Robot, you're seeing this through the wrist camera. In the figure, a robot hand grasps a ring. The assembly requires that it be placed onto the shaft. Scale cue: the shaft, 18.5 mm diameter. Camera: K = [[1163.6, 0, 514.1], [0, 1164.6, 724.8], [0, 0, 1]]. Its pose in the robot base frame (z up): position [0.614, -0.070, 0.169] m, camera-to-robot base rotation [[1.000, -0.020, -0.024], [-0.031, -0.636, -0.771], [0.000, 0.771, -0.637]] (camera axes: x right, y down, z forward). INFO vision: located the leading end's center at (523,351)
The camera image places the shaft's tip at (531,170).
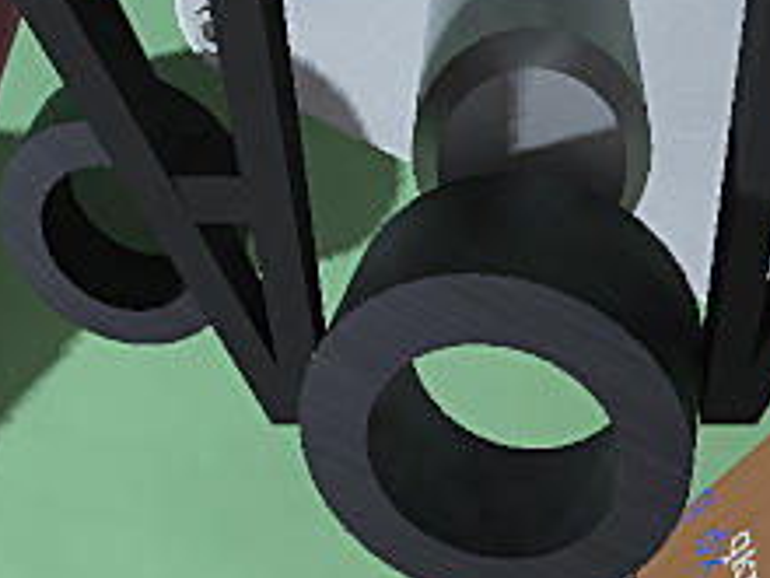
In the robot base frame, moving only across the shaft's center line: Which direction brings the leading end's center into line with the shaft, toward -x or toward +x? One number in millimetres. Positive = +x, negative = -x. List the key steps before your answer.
Move to the right ≈ 0.8 mm, along [1.00, -0.01, 0.00]
Move further from the camera ≈ -13.9 mm, along [-0.01, -1.00, 0.00]
x: 0.8 × 1.0 + -13.9 × -0.01 = 0.9 mm
Final answer: 0.9

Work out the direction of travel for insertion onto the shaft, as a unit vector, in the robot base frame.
[0.00, 0.00, -1.00]

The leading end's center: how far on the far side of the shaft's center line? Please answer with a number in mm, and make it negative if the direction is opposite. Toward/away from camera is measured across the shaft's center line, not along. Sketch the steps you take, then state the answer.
Leading end at (523,351), shaft at (531,170)
Gap along the axis ≈ 2.5 mm
Pushed straight on, it lands at (523,334)
Its miss has a component of 162.9 px further from the camera
Scale that way ≈ 11.76 px/mm
Offset = 162.9 / 11.76 = 13.9 mm
Final answer: 13.9

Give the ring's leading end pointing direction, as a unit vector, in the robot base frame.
[0.16, -0.01, -0.99]

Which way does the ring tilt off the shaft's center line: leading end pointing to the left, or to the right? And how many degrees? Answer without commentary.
Right, 9°

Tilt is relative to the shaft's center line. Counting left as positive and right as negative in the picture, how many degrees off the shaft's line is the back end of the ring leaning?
9°

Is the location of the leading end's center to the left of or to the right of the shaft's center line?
Left

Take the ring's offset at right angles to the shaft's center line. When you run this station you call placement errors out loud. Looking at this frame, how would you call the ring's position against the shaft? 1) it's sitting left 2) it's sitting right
1

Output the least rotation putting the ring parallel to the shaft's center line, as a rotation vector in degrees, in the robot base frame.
[1, 9, 0]
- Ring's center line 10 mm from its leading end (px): (503,422)
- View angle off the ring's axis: 33°
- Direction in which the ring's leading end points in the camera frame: [0.16, -0.76, 0.63]
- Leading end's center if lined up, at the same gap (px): (532,186)
